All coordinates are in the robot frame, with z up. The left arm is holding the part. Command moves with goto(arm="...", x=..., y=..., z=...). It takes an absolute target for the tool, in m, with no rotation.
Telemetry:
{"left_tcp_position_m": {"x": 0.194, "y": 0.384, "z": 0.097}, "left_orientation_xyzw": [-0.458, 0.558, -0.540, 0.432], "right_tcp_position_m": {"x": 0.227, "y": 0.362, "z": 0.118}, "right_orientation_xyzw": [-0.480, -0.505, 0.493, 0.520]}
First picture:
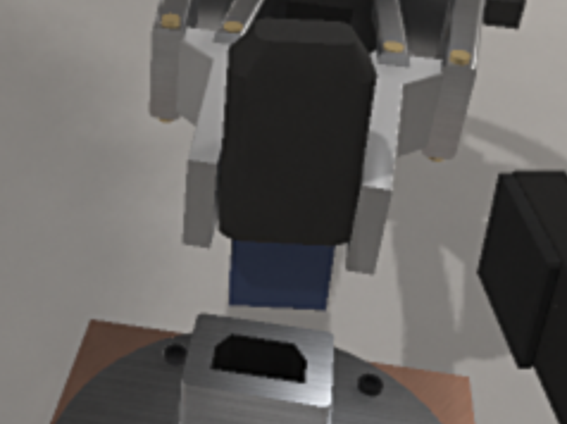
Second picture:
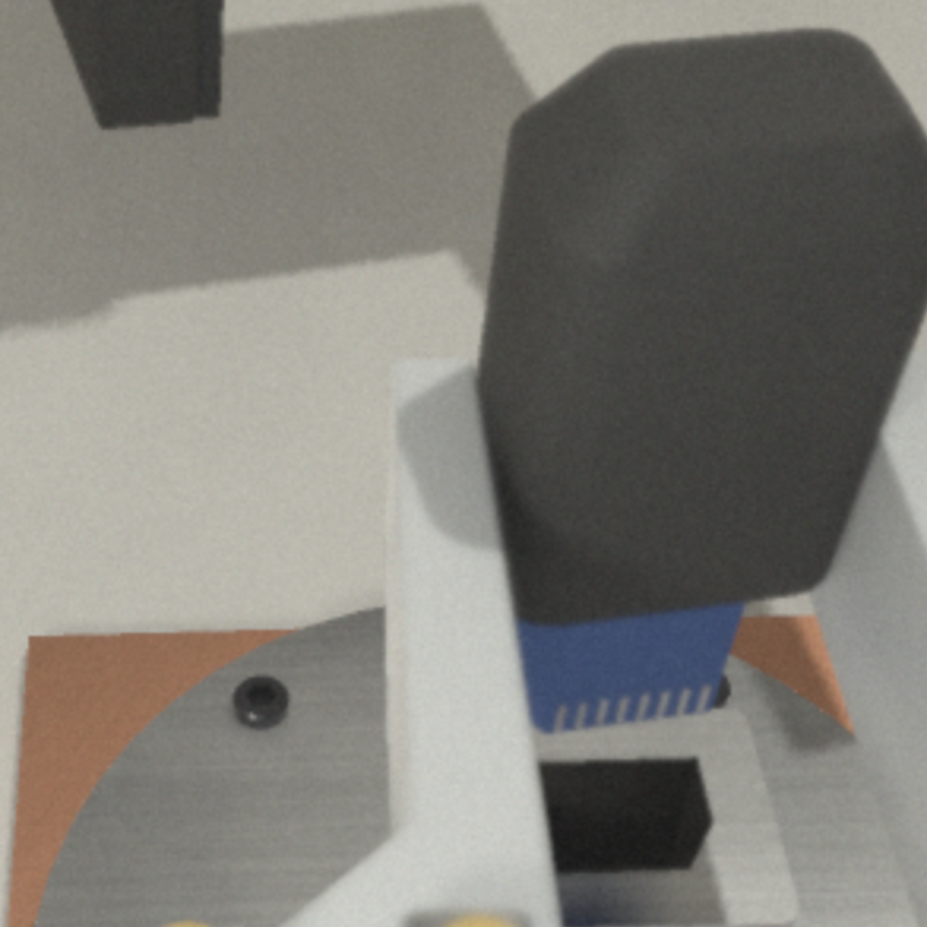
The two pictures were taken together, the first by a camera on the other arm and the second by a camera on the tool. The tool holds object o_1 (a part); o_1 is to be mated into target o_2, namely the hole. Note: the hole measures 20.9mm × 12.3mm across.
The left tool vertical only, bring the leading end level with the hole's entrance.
goto(arm="left", x=0.194, y=0.384, z=0.077)
